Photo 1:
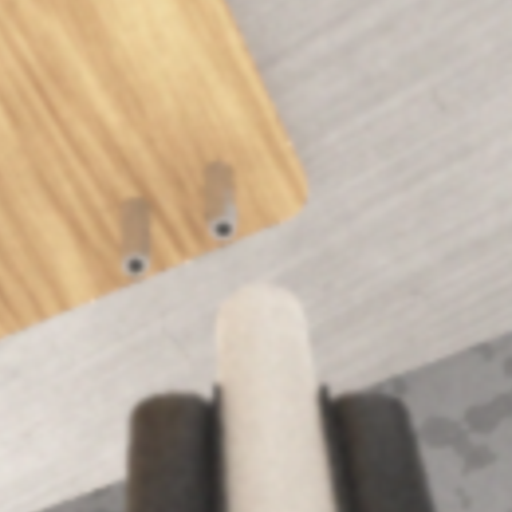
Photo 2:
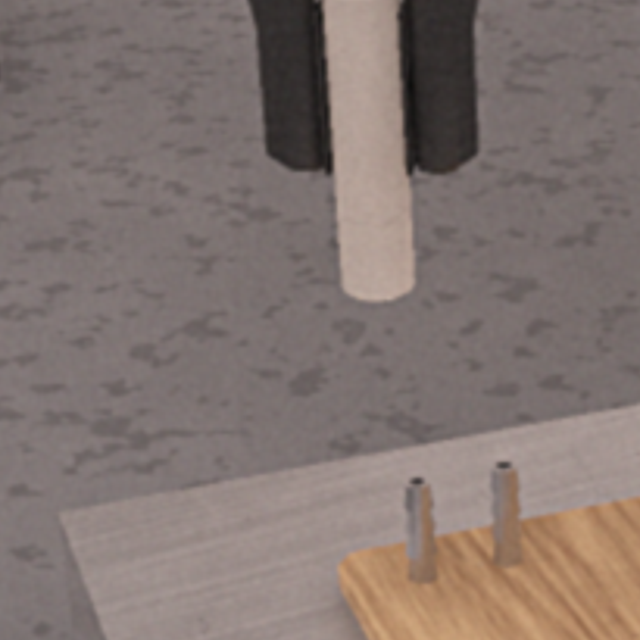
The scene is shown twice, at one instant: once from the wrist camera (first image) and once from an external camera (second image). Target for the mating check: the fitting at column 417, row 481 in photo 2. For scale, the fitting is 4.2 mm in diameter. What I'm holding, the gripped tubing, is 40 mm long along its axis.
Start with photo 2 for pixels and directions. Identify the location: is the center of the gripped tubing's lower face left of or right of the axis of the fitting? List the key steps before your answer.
Leading end at (378, 284), fitting at (417, 481)
Gap along the axis ≈ 30.9 mm
Pushed straight on, it lands at (392, 505)
Its miss has a component of 25.9 px left
Scale that way ≈ 7.78 px/mm
Offset = 25.9 / 7.78 = 3.3 mm
Final answer: Left
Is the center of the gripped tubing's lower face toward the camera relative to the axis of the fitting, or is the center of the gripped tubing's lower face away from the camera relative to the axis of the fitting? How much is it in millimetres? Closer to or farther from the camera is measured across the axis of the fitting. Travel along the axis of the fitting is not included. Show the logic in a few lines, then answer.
Photo 2: leading end at (378, 284), fitting at (417, 481)
Photo 1: leading end at (260, 322), fitting at (223, 229)
Let g be the gap along the axis, d the offset away from photo 2's camera, and s the offset to the right in photo 2
s ≈ -3.3 mm
In photo 2 it looks 24.4 mm out along the axis: 0.88 g + 0.47 d = 24.4
In photo 1 it looks 9.7 mm out along the axis: 0.49 g + 0.87 d + 0.06 s = 9.7
Solving: g = 31.0 mm, d = -6.1 mm
Final answer: Toward, 6.1 mm
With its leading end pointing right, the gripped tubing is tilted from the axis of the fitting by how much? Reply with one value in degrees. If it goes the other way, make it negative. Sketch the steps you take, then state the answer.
Leading end at (378, 284)
30 mm back along its center line: (365, 60)
If it were straight, that would be at (363, 52)
The difference has a component of 1.2 px right
At about 8.5 px/mm, that's 1.2 / 8.5 = 0.1 mm
Its back end leans asin(0.1 / 30) = 0° that way
Final answer: 0
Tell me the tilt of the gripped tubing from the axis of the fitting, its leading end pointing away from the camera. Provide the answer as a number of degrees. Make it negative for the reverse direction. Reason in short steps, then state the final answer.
Leading end at (378, 284)
30 mm back along its center line: (365, 60)
If it were straight, that would be at (363, 52)
The difference has a component of 6.5 px toward the camera
At about 2.72 px/mm, that's 6.5 / 2.72 = 2.4 mm
Its back end leans asin(2.4 / 30) = 5° that way, so its leading end points away from the camera
Final answer: +5
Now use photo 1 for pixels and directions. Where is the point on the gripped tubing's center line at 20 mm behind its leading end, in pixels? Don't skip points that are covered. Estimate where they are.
(271, 428)
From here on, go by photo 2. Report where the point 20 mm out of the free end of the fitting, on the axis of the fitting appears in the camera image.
(408, 342)
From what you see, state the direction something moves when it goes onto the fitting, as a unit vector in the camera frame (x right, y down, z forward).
[0.08, 0.91, 0.40]
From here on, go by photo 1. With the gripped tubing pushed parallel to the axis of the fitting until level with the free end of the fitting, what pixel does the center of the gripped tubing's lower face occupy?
(243, 179)
